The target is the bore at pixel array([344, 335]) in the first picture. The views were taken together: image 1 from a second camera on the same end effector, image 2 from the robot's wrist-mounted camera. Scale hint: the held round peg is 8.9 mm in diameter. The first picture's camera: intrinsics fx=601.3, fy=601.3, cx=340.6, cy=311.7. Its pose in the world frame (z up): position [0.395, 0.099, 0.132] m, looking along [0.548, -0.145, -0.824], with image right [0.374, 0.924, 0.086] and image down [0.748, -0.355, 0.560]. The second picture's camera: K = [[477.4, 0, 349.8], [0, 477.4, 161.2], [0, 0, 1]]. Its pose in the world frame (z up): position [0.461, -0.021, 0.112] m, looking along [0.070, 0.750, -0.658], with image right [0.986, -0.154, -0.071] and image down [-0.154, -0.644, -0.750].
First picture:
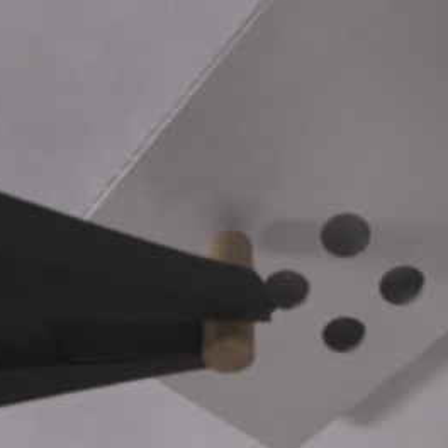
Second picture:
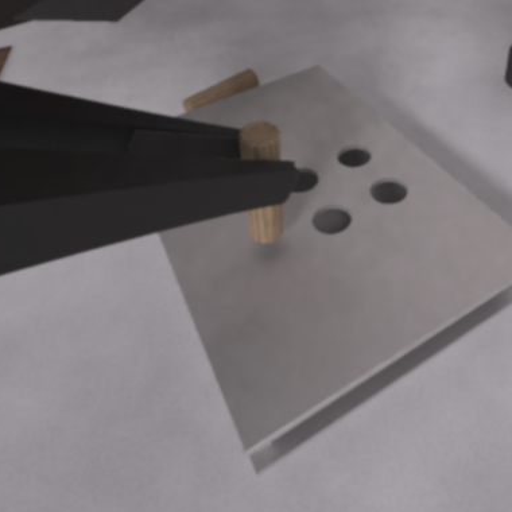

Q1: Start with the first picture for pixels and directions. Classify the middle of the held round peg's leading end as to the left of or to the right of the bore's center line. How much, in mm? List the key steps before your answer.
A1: Tip at [231, 246], bore at [344, 335]
Gap along the axis ≈ 4.6 mm
Pushed straight in, it lands at [232, 236]
Its miss has a component of 107.4 px left
Scale that way ≈ 4.32 px/mm
Offset = 107.4 / 4.32 = 24.9 mm
Answer: 24.9 mm left

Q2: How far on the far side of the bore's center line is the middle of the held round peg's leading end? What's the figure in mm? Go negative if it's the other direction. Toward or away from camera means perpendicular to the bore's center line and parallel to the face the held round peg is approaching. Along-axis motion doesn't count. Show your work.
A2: The first picture: tip at [231, 246], bore at [344, 335]
The second picture: tip at [266, 231], bore at [388, 190]
Let g be the gap along the axis, d the offset away from the first picture's camera, and s the offset to the right in the first picture
s ≈ -24.9 mm
In the first picture it looks -22.1 mm out along the axis: 0.6 g + 0.79 d + 0.11 s = -22.1
In the second picture it looks -10.0 mm out along the axis: 0.71 g - 0.14 d + 0.69 s = -10.0
Solving: g = 4.6 mm, d = -28.0 mm
Answer: -28.0

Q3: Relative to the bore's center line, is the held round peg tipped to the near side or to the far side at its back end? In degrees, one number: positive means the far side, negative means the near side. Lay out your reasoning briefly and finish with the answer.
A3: If it were straight, the held round peg would be seen about 28° from end-on
It's seen about 35° from end-on
Its back end leans 35 - 28 = 7° to the far side, so its tip points to the near side
Answer: 7

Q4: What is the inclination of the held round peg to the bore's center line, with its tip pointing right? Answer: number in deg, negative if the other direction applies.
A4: -2

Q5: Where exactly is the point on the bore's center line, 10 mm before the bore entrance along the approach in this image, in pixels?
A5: [348, 360]

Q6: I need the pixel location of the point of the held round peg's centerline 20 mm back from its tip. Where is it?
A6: [230, 308]

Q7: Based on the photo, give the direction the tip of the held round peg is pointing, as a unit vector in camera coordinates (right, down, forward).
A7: [-0.12, -0.66, 0.74]

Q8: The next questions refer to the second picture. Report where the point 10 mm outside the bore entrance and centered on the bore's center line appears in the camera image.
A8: [388, 165]

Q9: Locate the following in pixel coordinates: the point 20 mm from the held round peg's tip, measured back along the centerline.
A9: [262, 175]

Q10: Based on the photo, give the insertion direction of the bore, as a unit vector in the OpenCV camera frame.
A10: [0.07, 0.75, 0.66]

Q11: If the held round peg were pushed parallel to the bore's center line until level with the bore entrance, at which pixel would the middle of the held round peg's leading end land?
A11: [269, 242]

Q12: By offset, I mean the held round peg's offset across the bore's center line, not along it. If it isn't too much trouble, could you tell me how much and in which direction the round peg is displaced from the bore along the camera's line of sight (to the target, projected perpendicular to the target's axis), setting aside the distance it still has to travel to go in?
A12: 12.8 mm toward the camera
